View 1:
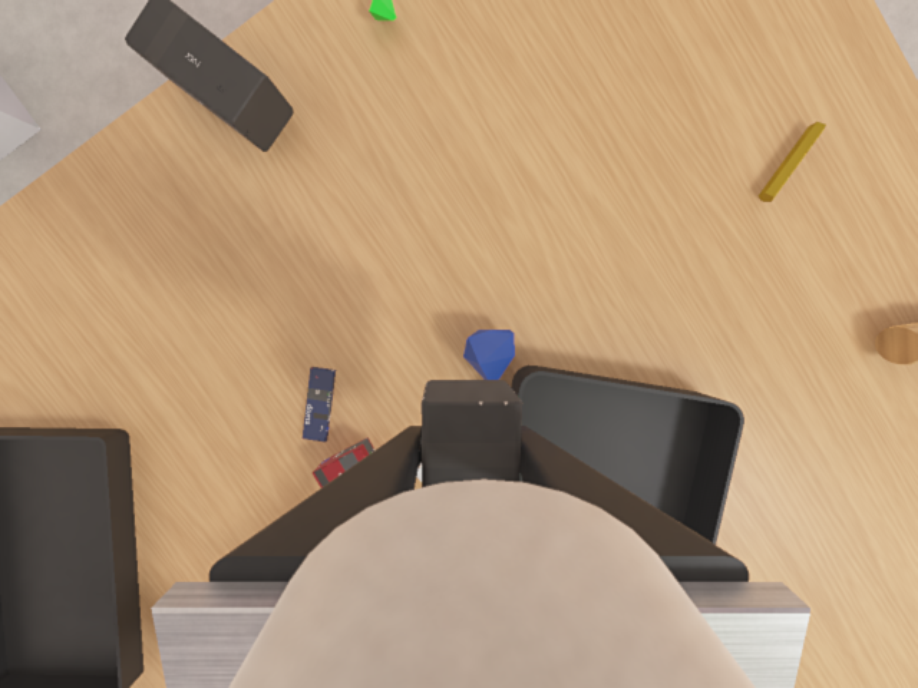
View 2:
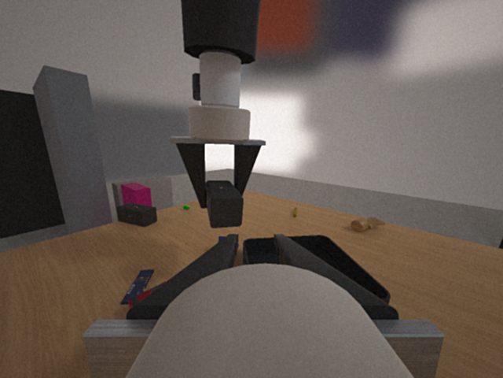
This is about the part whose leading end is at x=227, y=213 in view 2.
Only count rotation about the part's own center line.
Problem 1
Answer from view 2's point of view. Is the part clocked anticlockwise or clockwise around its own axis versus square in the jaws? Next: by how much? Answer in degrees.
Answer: Clockwise, 2 deg
